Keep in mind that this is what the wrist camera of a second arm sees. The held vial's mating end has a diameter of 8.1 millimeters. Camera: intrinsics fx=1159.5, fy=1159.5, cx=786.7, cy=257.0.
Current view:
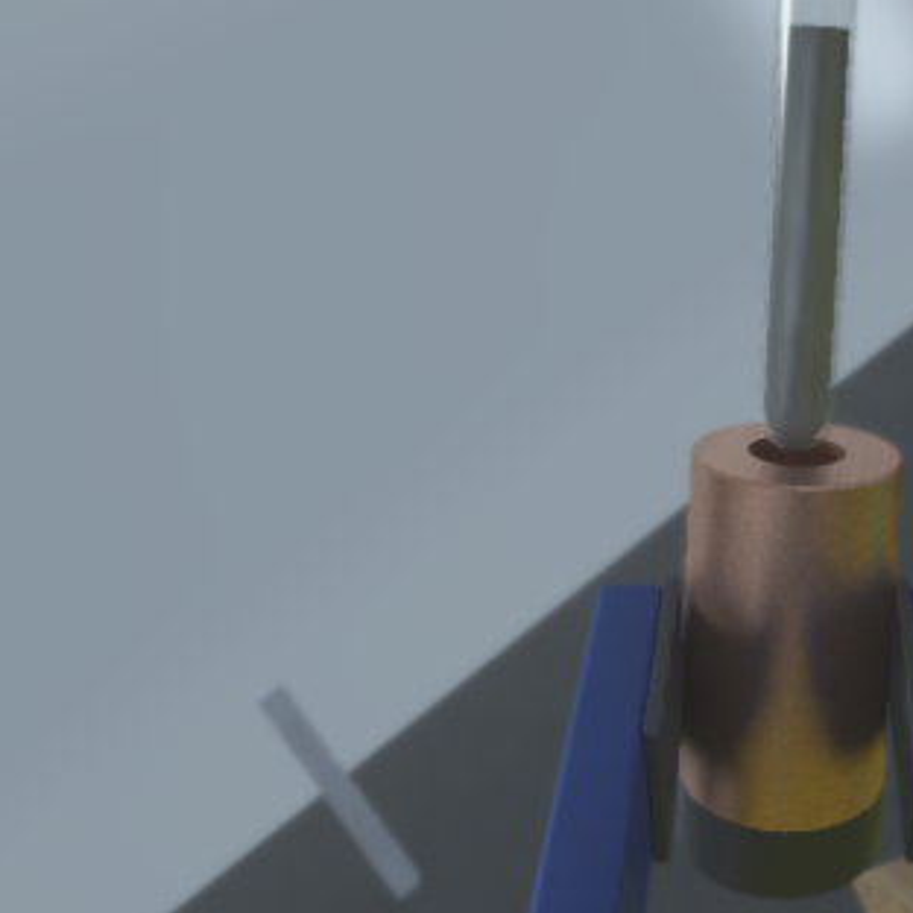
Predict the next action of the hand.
It's lined up and straight, so guide it straight in.
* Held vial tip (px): [794, 448]
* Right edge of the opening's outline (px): [846, 453]
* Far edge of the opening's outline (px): [797, 435]
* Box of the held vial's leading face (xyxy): [776, 443, 811, 454]
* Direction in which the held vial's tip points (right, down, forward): [-0.05, 0.99, 0.14]
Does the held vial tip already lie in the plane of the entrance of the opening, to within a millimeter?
Yes
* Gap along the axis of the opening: 0.2 mm
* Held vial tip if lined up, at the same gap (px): [797, 449]
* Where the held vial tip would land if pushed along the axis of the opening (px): [794, 450]
